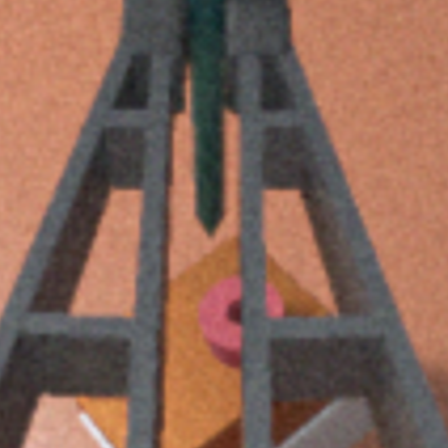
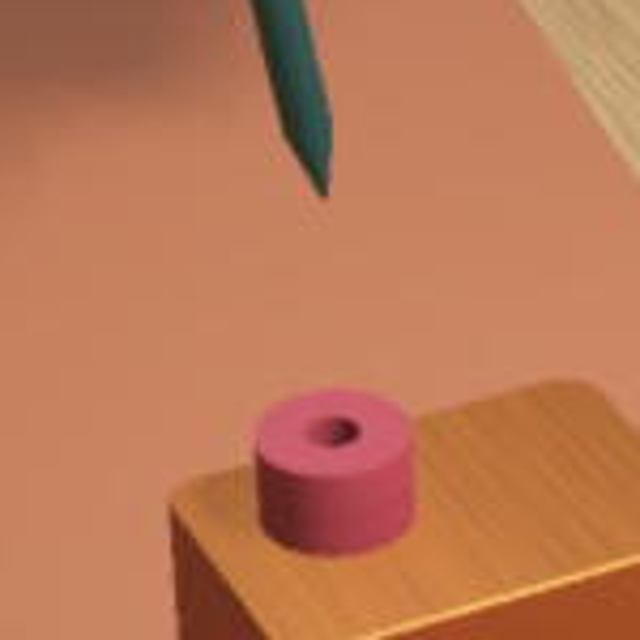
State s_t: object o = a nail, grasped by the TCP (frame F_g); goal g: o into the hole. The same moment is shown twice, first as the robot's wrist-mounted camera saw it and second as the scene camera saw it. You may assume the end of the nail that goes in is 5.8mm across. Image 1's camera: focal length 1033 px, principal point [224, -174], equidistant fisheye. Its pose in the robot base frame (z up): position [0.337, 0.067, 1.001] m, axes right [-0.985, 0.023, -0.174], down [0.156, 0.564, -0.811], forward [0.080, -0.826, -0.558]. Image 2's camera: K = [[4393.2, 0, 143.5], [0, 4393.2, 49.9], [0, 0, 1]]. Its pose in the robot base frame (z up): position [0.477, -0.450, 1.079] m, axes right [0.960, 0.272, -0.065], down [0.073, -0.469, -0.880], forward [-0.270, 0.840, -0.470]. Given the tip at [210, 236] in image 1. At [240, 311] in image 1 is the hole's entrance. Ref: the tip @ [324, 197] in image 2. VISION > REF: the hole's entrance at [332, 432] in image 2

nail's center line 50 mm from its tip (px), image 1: [207, 63]
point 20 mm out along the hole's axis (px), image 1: [223, 265]
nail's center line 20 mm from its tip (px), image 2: [286, 38]
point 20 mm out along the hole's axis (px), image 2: [324, 282]
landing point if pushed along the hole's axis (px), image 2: [337, 432]
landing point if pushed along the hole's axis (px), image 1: [237, 311]
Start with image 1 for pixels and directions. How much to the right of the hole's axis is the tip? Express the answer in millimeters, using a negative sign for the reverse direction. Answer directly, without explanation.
-0.5
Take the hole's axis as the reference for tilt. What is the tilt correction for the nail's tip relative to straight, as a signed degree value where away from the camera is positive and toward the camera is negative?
-3°
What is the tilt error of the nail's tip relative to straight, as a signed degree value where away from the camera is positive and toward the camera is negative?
+3°
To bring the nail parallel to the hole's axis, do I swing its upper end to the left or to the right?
left
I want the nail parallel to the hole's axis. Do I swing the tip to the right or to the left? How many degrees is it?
right, 10°
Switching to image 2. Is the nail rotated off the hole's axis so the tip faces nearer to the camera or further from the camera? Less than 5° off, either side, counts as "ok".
ok
